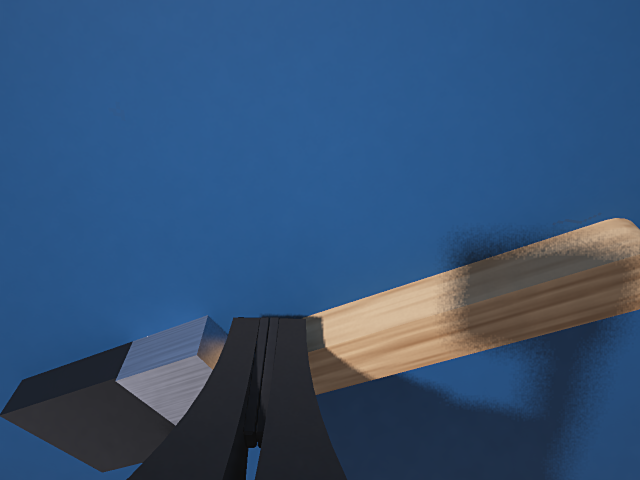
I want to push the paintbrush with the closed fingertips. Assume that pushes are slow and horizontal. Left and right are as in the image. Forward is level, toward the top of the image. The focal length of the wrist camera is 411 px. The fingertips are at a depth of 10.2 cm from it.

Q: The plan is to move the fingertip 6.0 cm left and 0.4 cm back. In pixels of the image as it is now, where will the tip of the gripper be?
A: (34, 335)

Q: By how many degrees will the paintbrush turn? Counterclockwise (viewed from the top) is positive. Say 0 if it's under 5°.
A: 0

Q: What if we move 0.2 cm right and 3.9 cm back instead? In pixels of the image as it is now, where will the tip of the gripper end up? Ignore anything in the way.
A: (285, 408)

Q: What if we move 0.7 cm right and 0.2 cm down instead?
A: (299, 317)

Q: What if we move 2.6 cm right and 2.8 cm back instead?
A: (368, 388)

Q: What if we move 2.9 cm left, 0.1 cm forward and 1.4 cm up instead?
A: (132, 371)

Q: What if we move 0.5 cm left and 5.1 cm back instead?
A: (268, 427)
